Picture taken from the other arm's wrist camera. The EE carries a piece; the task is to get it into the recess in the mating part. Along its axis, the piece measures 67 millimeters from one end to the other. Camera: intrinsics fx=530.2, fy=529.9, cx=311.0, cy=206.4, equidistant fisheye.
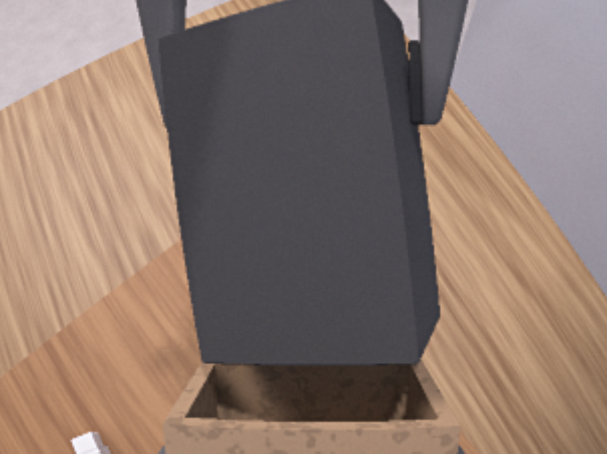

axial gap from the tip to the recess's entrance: 8.2 mm
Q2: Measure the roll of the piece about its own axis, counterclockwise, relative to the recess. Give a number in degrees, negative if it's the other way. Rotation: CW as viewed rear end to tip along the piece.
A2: -20
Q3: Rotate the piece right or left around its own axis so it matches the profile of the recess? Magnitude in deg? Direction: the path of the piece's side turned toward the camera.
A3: 20 degrees right
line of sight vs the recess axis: 68 degrees
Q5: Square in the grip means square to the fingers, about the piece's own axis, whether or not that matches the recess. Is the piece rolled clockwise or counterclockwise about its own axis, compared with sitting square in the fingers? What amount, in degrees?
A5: 9 degrees clockwise
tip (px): [327, 341]
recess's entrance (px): [312, 390]
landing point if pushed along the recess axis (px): [326, 377]
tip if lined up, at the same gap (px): [312, 352]
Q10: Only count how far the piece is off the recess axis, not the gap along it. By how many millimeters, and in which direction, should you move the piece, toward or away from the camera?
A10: 7.1 mm toward the camera
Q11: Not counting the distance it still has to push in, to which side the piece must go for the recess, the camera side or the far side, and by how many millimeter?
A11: To the camera side, 7.1 mm.
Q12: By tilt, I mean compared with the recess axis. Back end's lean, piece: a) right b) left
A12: b
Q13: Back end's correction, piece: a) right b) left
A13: a
